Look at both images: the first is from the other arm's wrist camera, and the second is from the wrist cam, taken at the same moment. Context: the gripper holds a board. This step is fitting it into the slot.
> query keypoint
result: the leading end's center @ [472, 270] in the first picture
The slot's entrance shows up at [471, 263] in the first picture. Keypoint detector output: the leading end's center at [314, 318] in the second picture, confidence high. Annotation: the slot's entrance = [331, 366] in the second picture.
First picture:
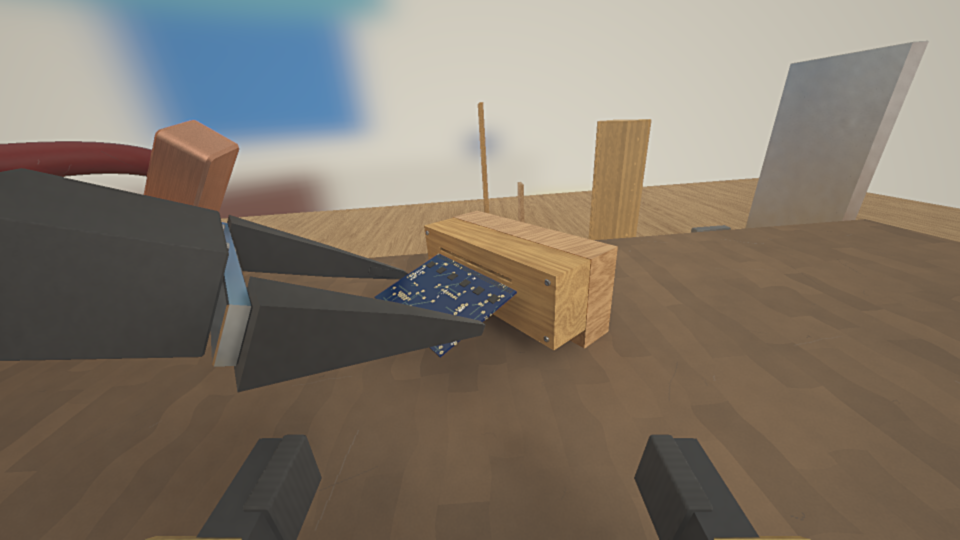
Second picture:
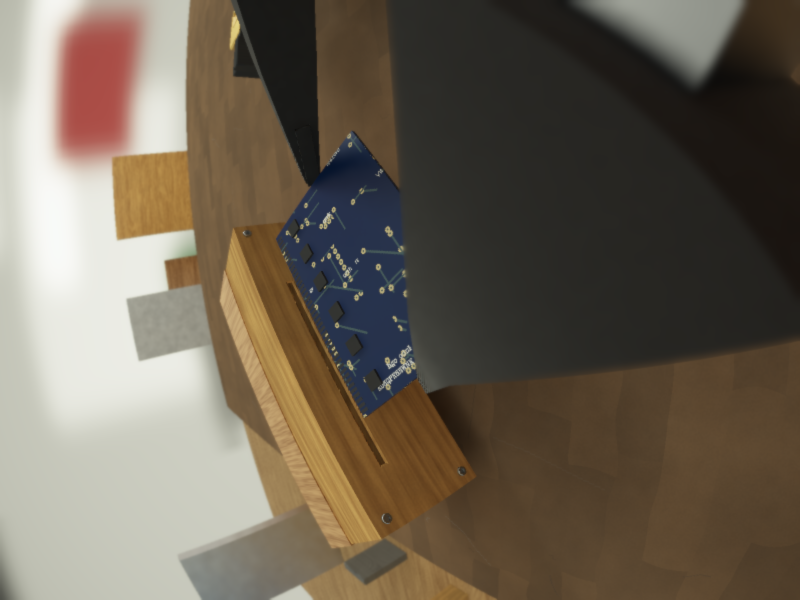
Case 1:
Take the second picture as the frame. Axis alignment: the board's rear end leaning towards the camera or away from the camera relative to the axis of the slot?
away

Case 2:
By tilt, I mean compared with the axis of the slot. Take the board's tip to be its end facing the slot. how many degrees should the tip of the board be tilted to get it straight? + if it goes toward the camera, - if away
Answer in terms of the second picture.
-13°

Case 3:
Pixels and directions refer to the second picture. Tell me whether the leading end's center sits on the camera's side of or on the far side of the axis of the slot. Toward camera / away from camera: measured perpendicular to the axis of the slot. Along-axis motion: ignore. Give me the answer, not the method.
far side

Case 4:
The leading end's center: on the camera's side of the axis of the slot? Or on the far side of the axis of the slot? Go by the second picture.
far side

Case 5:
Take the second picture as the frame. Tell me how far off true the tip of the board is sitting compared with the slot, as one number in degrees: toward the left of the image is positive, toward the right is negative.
10°
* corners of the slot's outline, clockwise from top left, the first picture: [441, 248], [509, 279], [509, 282], [441, 250]
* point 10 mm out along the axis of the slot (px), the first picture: [460, 267]
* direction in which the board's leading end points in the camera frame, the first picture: [0.73, -0.54, 0.41]
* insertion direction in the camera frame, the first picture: [0.78, -0.30, 0.54]
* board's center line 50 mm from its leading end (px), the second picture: [395, 225]
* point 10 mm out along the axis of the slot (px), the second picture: [339, 354]
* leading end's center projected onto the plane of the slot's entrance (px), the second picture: [307, 333]
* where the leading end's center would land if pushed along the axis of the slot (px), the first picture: [484, 265]
